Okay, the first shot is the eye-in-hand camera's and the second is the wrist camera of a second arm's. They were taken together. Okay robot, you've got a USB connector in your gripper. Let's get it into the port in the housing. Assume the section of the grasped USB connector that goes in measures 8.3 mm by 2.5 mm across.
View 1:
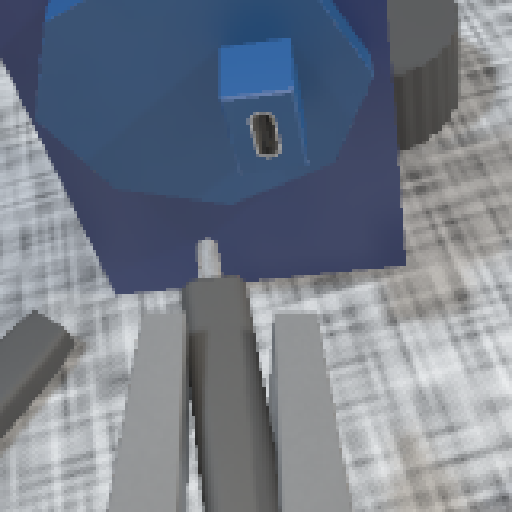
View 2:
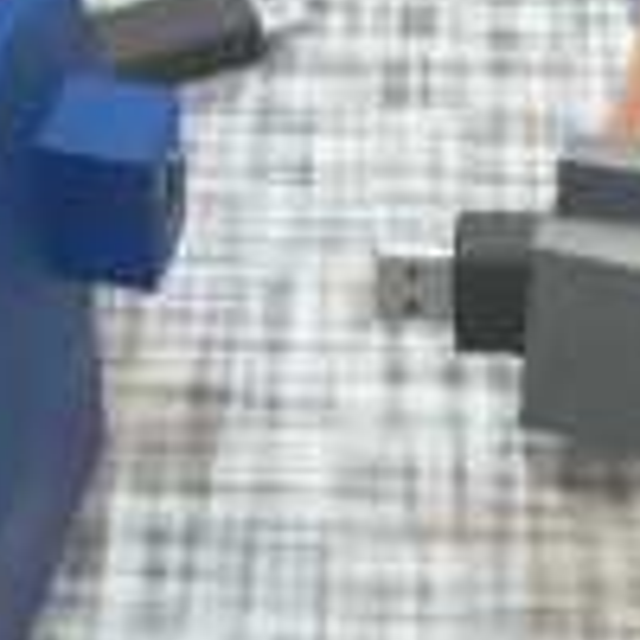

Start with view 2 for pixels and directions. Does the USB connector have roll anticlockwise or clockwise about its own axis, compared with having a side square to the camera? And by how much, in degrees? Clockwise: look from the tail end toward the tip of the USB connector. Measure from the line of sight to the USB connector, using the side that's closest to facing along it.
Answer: Hard to tell from this view: probably between 27 deg anticlockwise and 58 deg anticlockwise. A closer look or another angle would help.
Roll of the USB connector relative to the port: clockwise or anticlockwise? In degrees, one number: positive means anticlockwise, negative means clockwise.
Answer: -10
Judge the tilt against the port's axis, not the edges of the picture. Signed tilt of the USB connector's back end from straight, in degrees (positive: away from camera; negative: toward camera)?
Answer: +4°
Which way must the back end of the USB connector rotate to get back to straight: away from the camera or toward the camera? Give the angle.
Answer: Toward the camera, 4°
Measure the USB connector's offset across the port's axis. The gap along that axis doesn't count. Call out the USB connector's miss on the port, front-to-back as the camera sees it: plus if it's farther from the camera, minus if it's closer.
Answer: -6.2 mm
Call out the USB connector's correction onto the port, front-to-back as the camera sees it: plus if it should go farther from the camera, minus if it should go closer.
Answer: +6.2 mm
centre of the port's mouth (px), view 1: [265, 135]
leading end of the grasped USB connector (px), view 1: [207, 259]
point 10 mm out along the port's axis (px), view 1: [267, 190]
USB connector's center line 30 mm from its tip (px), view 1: [240, 490]
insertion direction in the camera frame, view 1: [0.00, -0.72, 0.69]
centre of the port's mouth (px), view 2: [170, 192]
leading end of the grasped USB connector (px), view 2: [375, 280]
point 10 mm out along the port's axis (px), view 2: [277, 209]
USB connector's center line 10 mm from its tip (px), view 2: [490, 283]
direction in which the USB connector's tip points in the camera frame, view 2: [-0.99, -0.02, 0.10]
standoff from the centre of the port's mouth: 20.8 mm
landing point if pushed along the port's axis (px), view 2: [146, 243]
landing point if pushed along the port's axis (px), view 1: [209, 137]
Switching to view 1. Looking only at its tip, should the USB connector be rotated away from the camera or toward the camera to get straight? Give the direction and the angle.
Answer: Toward the camera, 3°
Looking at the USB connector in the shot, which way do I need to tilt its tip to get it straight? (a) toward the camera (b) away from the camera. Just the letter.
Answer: a
